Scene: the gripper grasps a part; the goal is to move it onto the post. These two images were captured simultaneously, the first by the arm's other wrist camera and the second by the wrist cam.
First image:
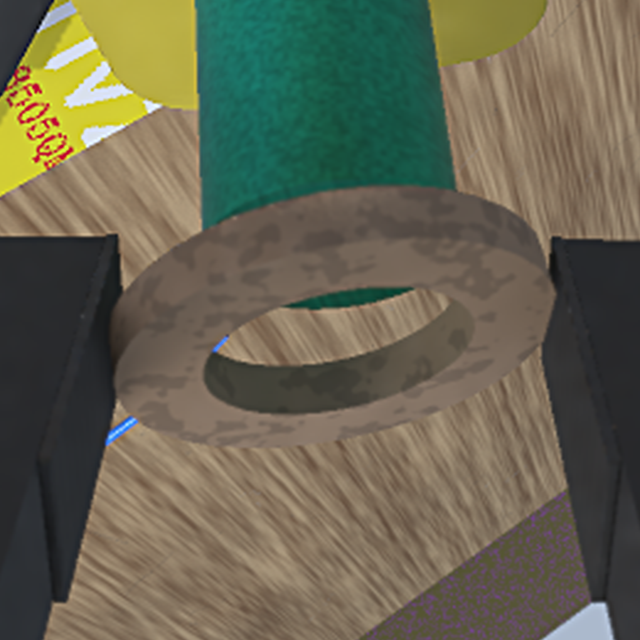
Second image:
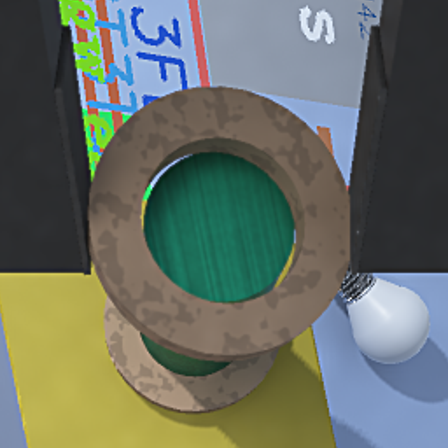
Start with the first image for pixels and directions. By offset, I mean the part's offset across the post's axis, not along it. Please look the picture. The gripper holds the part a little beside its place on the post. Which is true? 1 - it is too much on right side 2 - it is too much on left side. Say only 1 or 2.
2
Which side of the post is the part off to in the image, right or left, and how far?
Left, 0.7 mm
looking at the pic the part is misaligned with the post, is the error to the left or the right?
to the left
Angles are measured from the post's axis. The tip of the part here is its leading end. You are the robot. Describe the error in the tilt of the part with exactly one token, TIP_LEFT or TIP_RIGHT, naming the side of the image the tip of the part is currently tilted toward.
TIP_LEFT
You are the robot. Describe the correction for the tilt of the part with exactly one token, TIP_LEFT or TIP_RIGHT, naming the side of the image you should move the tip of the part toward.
TIP_RIGHT
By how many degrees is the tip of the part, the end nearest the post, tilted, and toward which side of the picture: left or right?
6° to the left
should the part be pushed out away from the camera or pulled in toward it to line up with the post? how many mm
pulled in toward the camera, 1.9 mm
